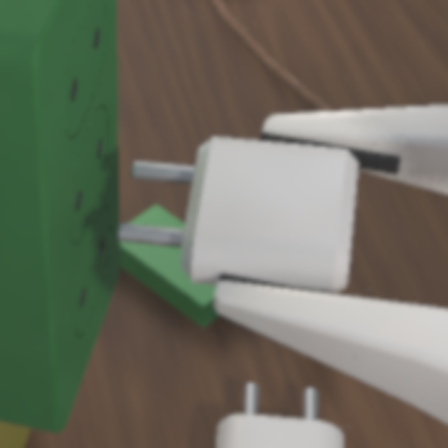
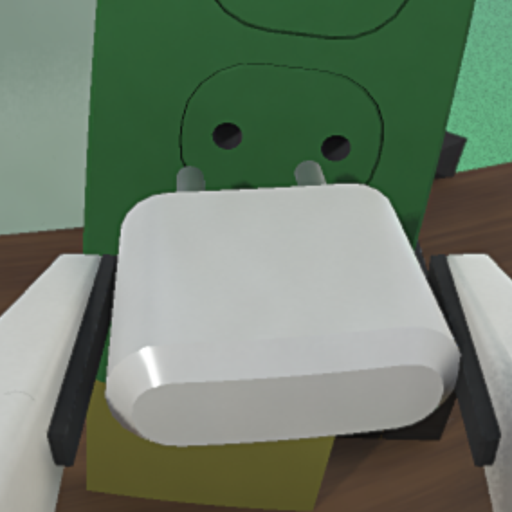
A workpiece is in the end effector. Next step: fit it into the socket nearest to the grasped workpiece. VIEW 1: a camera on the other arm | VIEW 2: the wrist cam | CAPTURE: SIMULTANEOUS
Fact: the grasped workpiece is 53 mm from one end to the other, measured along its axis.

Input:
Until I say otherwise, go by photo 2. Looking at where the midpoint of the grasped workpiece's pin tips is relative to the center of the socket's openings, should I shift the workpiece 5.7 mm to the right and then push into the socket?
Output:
No. Swing the workpiece's tail end 5° to the left, pivoting on its leading end. Twist it 8° clockwise, as seen from its tail end. Then make that move, and guide it straight in.

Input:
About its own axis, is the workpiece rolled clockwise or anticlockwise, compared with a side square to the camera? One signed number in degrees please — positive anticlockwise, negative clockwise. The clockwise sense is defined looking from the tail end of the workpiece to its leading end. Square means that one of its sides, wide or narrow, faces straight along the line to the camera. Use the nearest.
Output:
-8
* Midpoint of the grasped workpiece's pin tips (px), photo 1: (125, 200)
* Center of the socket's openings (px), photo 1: (89, 174)
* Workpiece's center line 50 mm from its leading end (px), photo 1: (340, 222)
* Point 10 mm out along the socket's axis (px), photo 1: (129, 181)
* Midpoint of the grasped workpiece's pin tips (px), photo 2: (249, 174)
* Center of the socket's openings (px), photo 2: (282, 142)
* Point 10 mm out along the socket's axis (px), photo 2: (284, 170)
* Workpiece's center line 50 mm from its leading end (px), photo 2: (287, 391)
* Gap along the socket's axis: 10.5 mm
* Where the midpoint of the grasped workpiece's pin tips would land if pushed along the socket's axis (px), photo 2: (249, 144)
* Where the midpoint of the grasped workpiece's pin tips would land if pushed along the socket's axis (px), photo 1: (83, 193)

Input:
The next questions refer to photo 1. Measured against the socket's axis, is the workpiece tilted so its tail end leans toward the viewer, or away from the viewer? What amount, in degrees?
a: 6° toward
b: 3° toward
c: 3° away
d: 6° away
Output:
c
